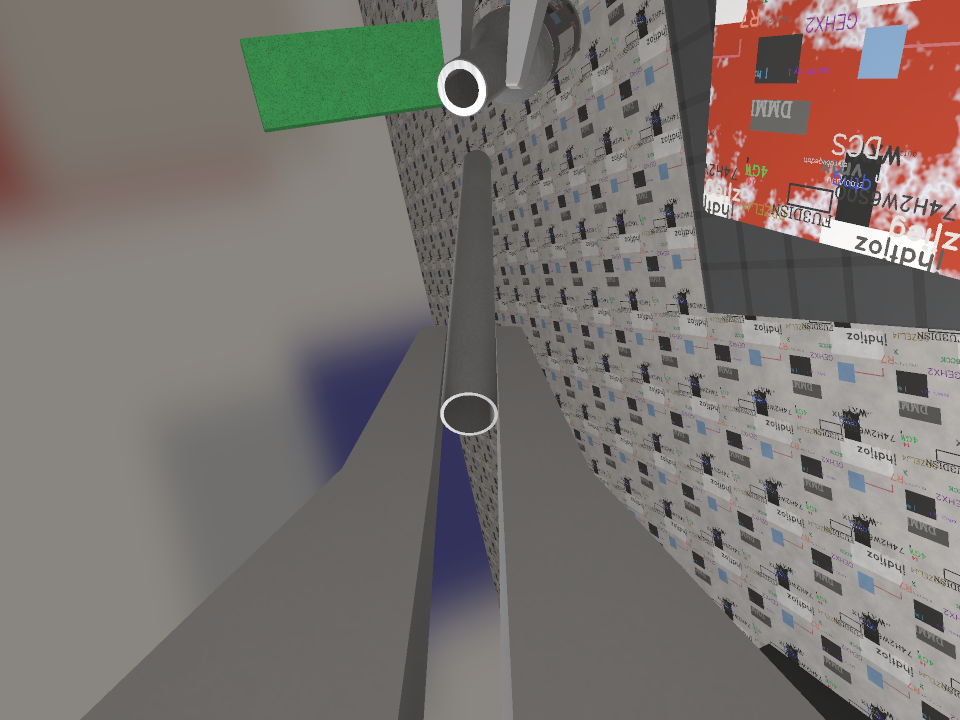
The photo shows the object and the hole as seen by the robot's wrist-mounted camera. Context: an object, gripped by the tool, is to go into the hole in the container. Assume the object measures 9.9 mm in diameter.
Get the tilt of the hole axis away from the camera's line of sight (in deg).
25°
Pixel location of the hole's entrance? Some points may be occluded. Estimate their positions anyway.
x=461, y=88
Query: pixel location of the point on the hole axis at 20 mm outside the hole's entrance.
x=437, y=104
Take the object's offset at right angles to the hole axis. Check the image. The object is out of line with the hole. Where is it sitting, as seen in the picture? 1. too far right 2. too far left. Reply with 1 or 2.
1
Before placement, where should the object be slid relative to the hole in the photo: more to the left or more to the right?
It should be slid more to the left.
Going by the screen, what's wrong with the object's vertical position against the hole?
It's low
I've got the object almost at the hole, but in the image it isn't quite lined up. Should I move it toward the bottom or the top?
top
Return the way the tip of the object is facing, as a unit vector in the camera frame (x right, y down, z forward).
[0.00, -0.59, 0.81]
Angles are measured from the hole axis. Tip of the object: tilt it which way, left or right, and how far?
20° to the right
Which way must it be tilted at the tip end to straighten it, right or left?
right
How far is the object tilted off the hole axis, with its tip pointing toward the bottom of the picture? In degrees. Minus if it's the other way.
2
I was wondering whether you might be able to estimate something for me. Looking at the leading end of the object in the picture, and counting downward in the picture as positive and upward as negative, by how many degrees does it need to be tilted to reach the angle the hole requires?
-2°
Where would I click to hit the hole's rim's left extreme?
x=444, y=87
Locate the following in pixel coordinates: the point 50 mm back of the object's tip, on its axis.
x=474, y=222
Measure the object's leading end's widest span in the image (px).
28 px
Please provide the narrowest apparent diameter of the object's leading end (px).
28 px
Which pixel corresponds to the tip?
x=476, y=164
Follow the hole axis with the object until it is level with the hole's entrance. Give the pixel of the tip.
x=478, y=162
